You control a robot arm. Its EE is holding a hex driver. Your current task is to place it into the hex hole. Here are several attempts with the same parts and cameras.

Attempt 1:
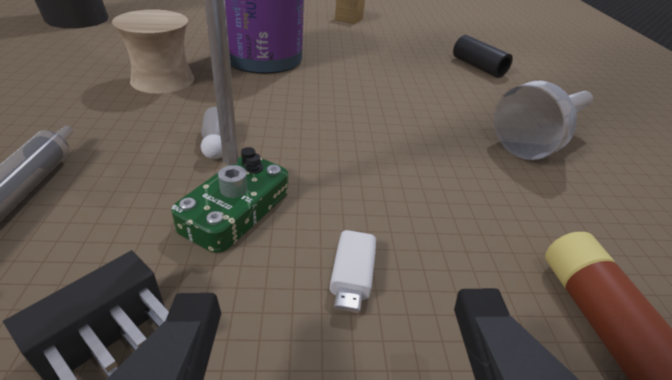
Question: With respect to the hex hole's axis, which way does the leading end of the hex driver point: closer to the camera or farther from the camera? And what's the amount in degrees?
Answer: 0°
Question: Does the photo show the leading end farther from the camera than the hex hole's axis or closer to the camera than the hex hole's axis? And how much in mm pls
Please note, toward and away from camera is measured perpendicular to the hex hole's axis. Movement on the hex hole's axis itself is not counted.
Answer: 0.0 mm
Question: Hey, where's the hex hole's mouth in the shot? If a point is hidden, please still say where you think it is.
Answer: (232, 173)

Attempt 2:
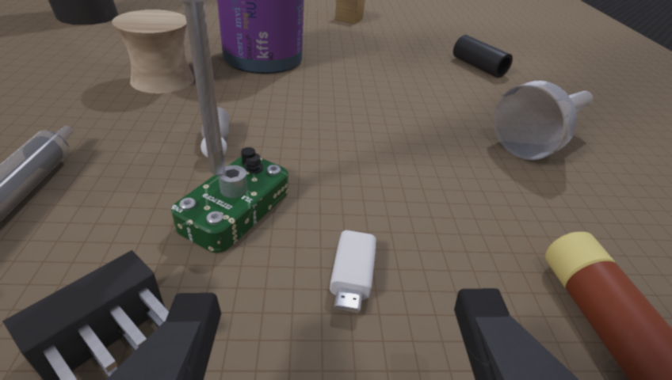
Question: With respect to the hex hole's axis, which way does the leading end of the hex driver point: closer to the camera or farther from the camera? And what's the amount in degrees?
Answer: 0°
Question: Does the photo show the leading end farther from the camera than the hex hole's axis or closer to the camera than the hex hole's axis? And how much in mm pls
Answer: farther, 1.5 mm
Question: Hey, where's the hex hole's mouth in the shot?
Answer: (232, 173)

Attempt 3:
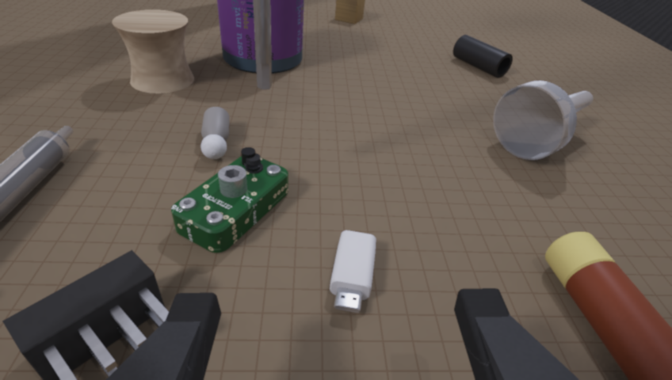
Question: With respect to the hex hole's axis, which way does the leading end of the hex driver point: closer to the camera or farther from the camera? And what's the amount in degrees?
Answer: 0°
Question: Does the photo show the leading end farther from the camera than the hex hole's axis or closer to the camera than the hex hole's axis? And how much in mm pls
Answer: farther, 17.9 mm
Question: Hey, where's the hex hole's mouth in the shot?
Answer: (232, 173)

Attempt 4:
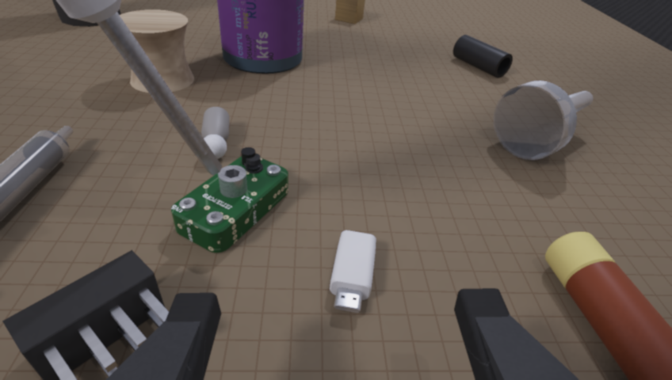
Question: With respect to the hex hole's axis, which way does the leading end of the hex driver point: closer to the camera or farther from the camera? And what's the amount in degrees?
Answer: farther, 7°
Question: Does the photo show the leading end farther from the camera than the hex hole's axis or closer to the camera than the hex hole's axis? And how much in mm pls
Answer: closer, 2.0 mm
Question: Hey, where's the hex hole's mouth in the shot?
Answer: (232, 173)
